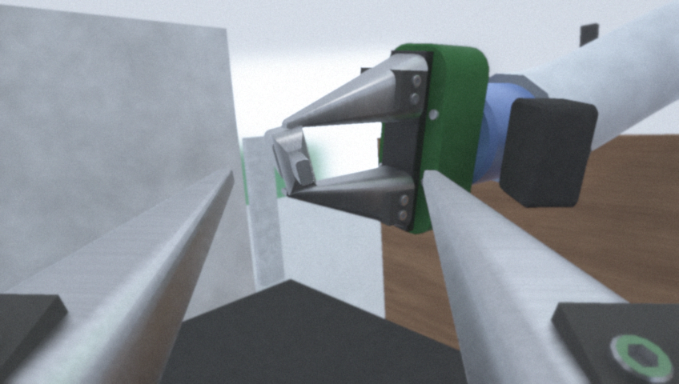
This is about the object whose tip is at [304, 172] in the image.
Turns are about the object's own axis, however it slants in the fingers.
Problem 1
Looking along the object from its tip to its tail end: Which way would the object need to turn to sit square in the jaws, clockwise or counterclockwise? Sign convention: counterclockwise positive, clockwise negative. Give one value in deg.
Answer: -15
